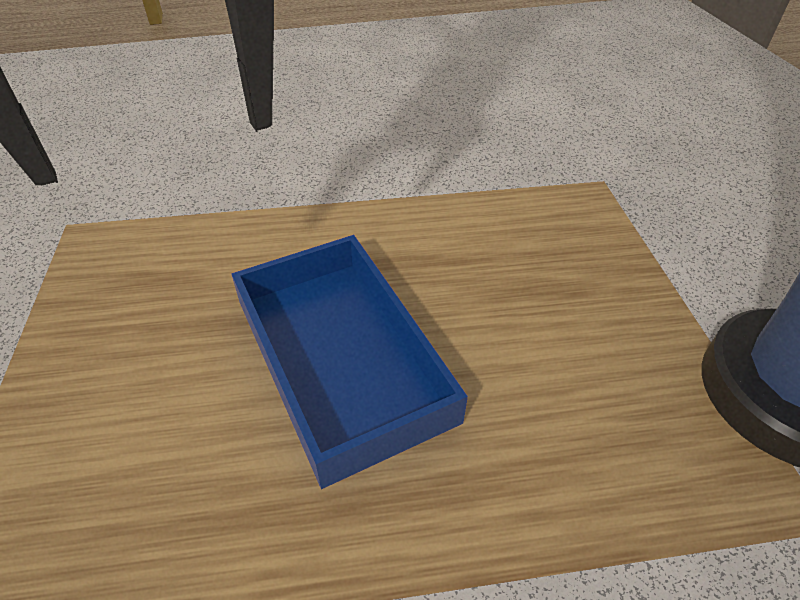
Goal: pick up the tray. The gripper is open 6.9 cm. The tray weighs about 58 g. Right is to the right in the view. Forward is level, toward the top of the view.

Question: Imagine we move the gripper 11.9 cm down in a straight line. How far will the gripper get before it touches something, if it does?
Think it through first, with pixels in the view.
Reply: Path of the gripper's tip: [160, 150] to [230, 355]
Height above the table: 13.7 cm to 1.8 cm
Nothing is in the way.
Answer: All the way
